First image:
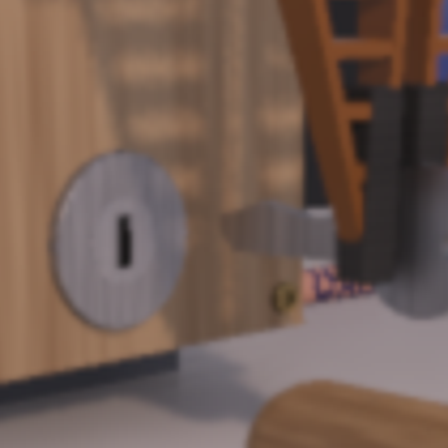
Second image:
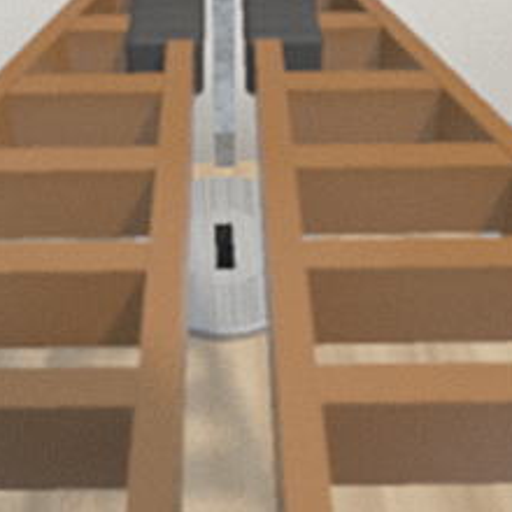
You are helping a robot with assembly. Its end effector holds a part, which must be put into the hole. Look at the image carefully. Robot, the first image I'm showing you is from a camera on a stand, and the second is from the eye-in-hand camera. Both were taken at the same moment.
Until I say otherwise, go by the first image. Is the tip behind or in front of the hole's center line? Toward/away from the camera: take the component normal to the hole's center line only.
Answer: In front

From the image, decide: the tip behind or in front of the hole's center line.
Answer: In front

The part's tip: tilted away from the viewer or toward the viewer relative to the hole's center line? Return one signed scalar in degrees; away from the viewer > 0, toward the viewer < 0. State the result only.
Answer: 0

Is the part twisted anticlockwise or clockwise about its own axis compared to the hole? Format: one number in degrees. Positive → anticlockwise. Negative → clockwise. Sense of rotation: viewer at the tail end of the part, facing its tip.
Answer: -2

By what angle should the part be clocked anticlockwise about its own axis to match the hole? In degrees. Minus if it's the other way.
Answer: 2

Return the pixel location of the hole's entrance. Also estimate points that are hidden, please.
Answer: [124, 241]

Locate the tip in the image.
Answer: [226, 222]

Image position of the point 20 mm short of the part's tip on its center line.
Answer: [314, 231]

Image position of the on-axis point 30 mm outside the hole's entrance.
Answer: [248, 255]

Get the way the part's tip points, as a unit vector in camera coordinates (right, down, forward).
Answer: [-0.64, -0.21, 0.74]

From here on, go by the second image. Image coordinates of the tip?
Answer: [225, 160]

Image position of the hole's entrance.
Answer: [224, 245]

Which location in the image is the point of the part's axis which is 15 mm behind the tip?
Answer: [224, 78]

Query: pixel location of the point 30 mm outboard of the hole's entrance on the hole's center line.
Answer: [223, 108]

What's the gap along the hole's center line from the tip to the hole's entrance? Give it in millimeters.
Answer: 24.9 mm

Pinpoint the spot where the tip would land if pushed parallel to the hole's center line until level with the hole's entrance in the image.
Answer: [226, 272]

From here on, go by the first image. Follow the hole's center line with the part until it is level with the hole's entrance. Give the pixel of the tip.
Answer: [123, 212]
